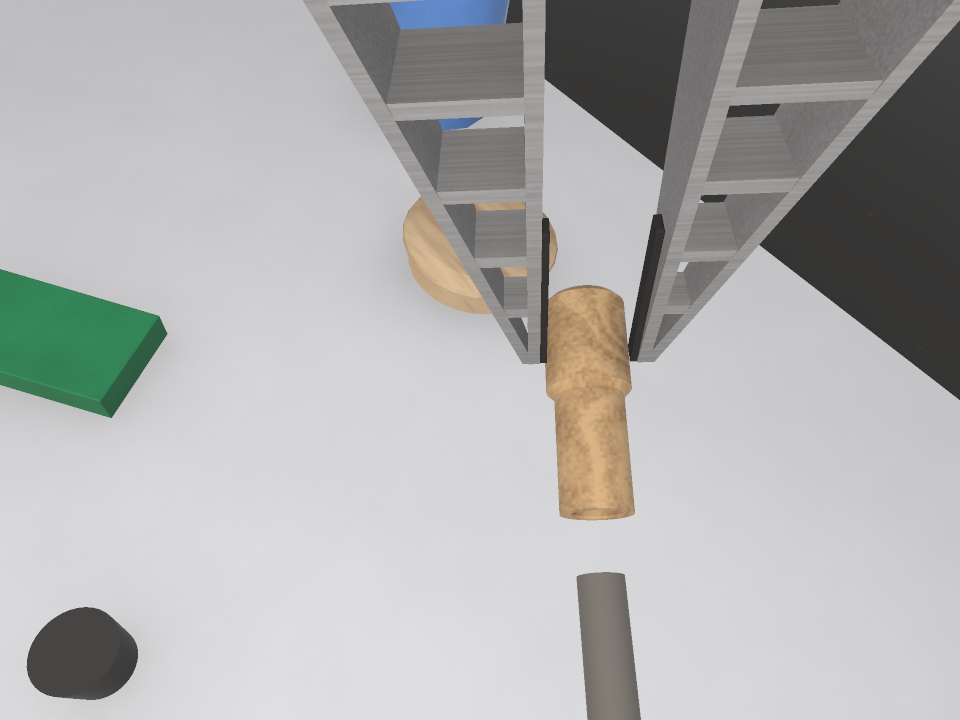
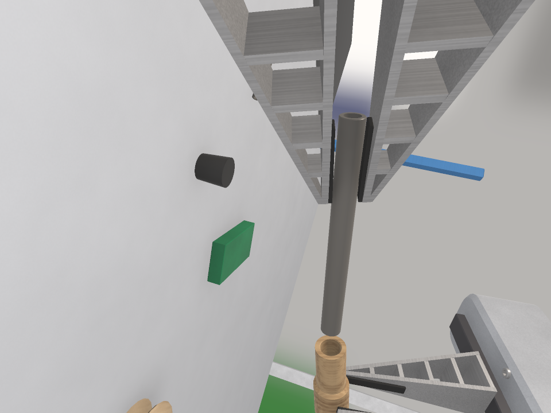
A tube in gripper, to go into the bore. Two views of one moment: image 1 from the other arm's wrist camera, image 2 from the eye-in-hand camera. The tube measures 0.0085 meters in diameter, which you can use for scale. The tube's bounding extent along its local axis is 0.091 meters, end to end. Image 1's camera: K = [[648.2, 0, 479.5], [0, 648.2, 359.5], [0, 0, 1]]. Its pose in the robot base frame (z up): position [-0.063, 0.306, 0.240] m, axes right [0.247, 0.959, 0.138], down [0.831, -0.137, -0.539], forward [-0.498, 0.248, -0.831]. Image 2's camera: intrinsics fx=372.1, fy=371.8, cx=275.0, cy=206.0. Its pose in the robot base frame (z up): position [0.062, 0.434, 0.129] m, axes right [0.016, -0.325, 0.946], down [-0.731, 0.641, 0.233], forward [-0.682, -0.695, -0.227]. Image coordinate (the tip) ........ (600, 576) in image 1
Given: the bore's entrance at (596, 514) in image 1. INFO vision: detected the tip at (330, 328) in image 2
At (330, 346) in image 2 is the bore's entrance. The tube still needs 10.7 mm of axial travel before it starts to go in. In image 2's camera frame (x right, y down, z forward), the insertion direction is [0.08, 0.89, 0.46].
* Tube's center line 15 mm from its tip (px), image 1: (609, 670)
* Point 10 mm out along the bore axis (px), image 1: (600, 571)
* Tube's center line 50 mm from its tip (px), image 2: (341, 228)
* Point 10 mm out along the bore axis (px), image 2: (330, 330)
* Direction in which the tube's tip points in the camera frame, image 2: [0.00, 0.87, 0.48]
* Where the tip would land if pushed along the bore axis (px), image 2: (330, 346)
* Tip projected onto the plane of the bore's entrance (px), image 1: (596, 514)
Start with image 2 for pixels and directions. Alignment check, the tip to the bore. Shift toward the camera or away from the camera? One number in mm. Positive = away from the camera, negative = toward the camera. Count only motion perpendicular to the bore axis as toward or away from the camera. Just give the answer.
0
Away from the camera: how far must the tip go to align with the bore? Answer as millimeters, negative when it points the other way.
0
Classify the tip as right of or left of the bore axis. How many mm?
0 mm
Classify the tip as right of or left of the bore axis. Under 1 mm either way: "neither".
neither
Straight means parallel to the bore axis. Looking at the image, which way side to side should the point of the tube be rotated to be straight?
Right
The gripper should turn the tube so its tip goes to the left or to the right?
So the tip goes to the right.
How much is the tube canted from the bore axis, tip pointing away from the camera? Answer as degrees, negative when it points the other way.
1
